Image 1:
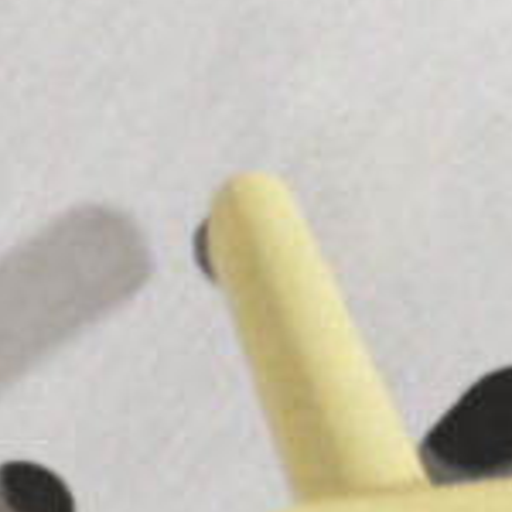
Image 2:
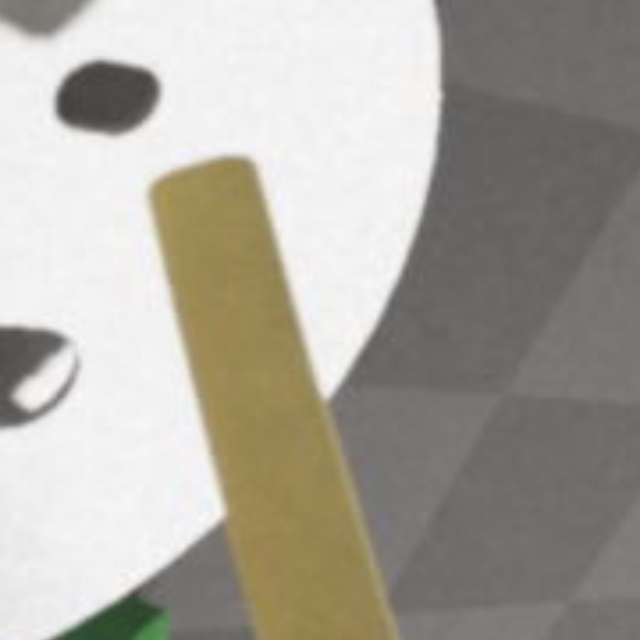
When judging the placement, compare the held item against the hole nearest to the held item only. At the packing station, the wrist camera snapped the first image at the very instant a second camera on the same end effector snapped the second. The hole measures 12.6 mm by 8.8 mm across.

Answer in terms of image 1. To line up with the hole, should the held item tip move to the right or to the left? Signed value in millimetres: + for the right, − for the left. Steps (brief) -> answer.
Tip at [250, 227], hole at [241, 238]
Gap along the axis ≈ 15.2 mm
Pushed straight in, it lands at [270, 204]
Its miss has a component of 30.2 px to the right
Scale that way ≈ 9.67 px/mm
Offset = 30.2 / 9.67 = 3.1 mm
So: -3.1
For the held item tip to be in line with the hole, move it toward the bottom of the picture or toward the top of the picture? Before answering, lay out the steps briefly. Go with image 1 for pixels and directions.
Tip at [250, 227], hole at [241, 238]
Gap along the axis ≈ 15.2 mm
Pushed straight in, it lands at [270, 204]
Its miss has a component of 32.3 px toward the top of the picture
Scale that way ≈ 9.47 px/mm
Offset = 32.3 / 9.47 = 3.4 mm
So: Down
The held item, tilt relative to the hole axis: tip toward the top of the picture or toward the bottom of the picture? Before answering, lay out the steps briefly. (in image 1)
Tip at [250, 227]
30 mm back along its center line: [312, 382]
If it were straight, that would be at [196, 292]
The difference has a component of 100.0 px toward the bottom of the picture
At about 12.94 px/mm, that's 100.0 / 12.94 = 7.7 mm
Its rear end leans asin(7.7 / 30) = 15° that way, so its tip points toward the top of the picture
So: Up
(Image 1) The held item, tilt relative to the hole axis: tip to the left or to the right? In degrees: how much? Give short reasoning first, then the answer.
Tip at [250, 227]
30 mm back along its center line: [312, 382]
If it were straight, that would be at [196, 292]
The difference has a component of 107.3 px to the right
At about 13.29 px/mm, that's 107.3 / 13.29 = 8.1 mm
Its rear end leans asin(8.1 / 30) = 16° that way, so its tip points to the left
So: 16° left
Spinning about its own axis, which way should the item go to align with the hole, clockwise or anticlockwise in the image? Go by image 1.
It should go clockwise.
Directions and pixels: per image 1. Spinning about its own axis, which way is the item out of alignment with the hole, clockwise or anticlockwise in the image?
It's out anticlockwise.
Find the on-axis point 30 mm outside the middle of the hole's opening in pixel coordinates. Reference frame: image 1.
[192, 296]
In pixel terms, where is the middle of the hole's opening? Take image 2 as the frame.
[108, 98]
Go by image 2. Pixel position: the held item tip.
[202, 182]
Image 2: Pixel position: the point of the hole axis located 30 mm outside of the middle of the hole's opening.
[223, 262]
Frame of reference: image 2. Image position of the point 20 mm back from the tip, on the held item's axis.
[248, 358]
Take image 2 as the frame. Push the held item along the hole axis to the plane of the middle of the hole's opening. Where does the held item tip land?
[146, 105]
